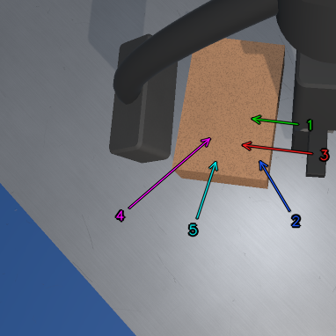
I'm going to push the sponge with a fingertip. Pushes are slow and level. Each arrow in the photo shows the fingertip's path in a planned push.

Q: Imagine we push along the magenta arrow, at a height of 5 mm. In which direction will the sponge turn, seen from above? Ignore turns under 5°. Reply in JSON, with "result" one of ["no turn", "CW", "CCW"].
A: {"result": "CCW"}
